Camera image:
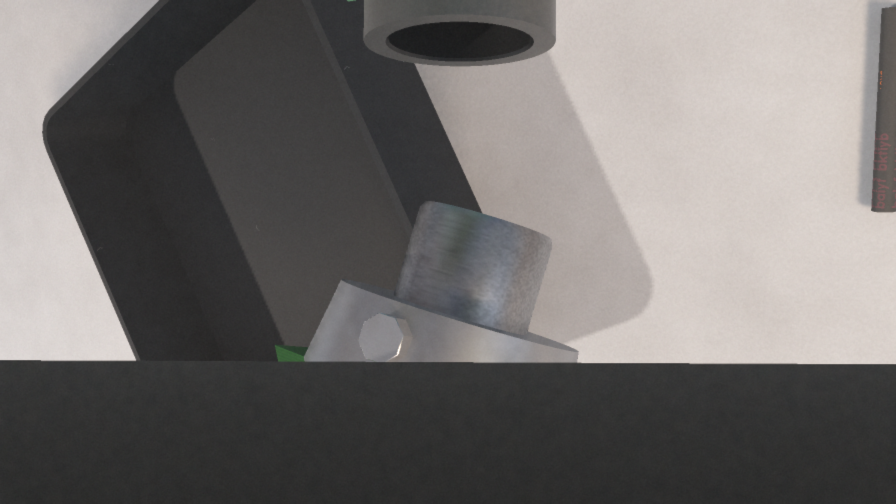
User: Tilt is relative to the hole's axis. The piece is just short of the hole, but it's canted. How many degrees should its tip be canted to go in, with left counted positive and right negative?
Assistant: +16°

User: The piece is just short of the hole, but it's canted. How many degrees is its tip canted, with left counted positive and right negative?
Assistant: -16°

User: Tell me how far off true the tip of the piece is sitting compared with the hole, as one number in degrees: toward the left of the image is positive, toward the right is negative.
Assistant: -16°

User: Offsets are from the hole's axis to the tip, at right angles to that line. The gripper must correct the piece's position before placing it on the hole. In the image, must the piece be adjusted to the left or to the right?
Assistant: To the left

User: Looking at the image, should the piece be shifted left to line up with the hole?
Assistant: Yes

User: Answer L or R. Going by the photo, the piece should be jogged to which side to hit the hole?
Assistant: L
